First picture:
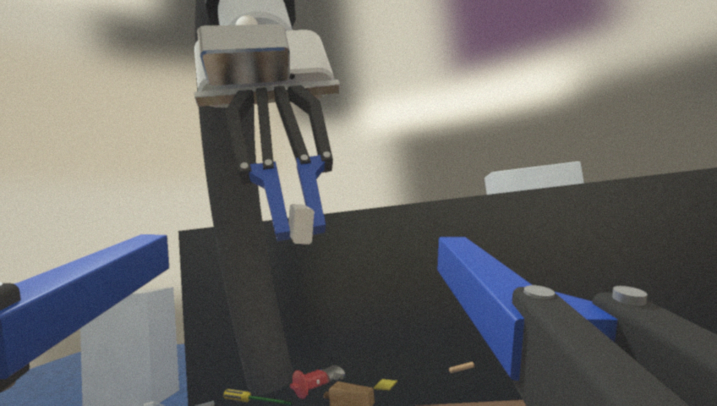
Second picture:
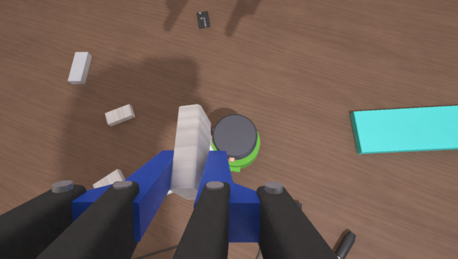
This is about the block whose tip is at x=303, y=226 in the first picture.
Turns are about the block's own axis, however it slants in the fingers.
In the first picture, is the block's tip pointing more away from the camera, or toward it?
Toward

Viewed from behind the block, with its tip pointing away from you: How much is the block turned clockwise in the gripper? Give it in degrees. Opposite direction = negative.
-13.1
